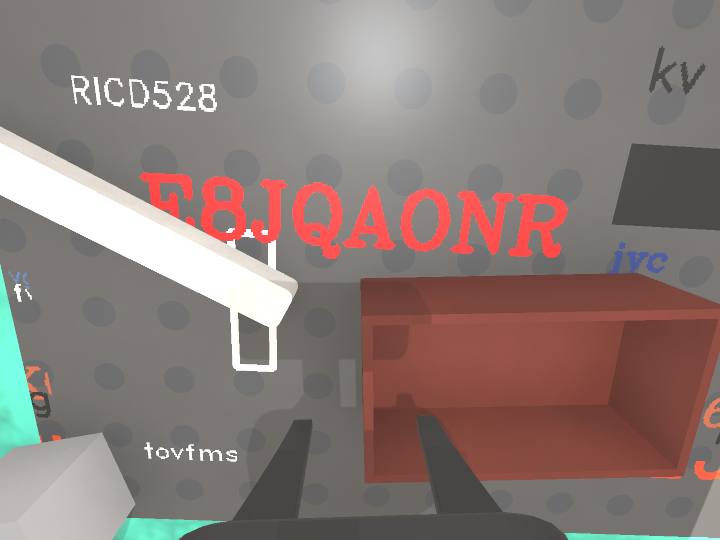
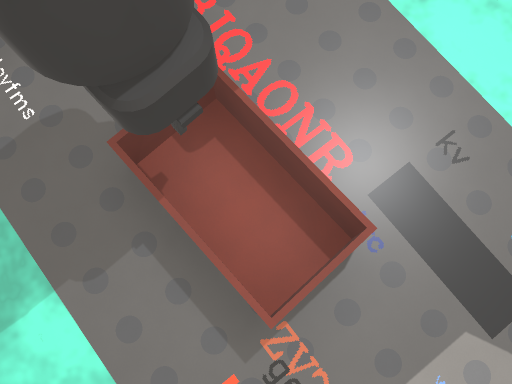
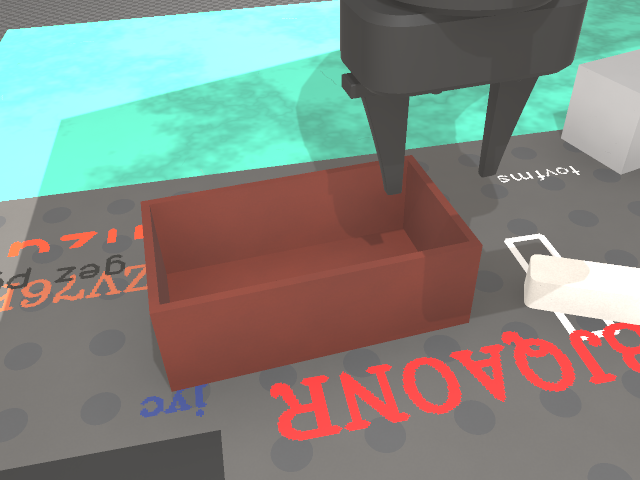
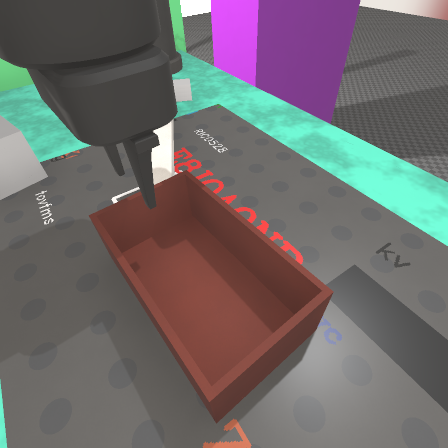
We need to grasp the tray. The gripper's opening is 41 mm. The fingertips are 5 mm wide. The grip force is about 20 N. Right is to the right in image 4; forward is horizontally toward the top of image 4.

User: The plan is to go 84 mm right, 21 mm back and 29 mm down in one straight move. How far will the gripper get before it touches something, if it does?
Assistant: About 28 mm
